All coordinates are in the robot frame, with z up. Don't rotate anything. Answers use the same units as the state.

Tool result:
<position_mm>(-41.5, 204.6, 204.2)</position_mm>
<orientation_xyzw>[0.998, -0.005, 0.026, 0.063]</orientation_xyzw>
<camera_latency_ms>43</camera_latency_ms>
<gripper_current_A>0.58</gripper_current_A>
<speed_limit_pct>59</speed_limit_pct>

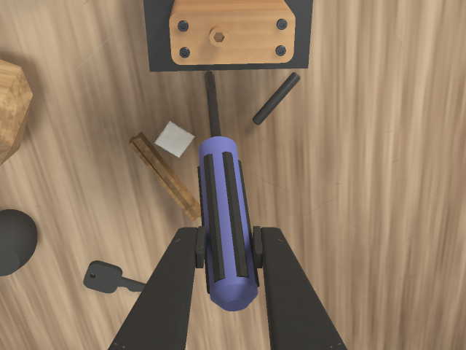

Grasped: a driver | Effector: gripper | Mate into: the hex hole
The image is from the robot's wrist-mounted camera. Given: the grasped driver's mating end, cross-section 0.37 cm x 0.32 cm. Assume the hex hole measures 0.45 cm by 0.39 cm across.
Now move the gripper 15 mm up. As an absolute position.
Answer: (-41.5, 204.6, 219.2)
